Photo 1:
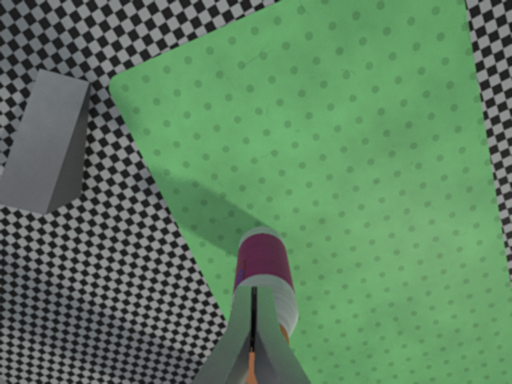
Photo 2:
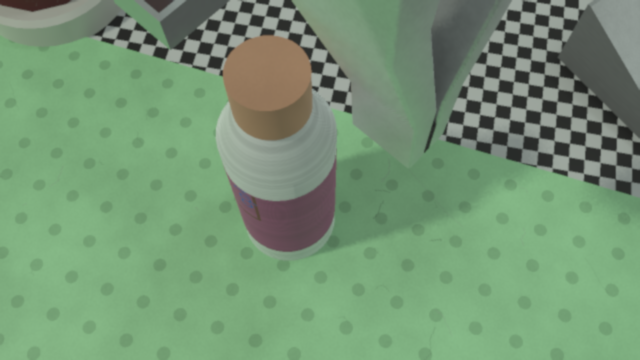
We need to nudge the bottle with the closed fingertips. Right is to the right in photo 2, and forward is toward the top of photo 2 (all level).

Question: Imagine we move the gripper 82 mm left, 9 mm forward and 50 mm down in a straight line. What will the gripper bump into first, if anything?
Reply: The bottle
